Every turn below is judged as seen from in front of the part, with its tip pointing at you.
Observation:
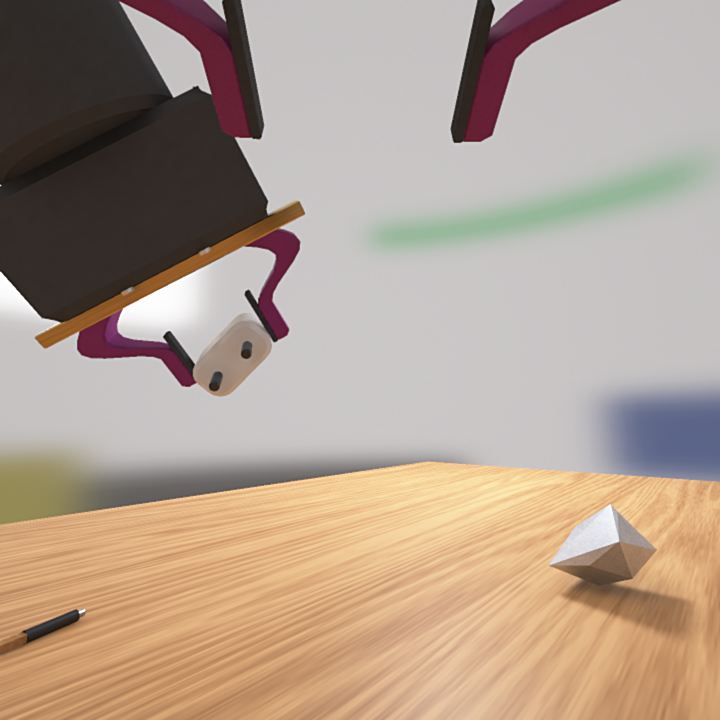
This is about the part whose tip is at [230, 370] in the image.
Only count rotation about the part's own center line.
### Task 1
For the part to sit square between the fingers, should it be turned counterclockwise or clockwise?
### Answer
Clockwise
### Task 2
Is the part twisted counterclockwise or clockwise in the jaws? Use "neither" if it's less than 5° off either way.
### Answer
Counterclockwise
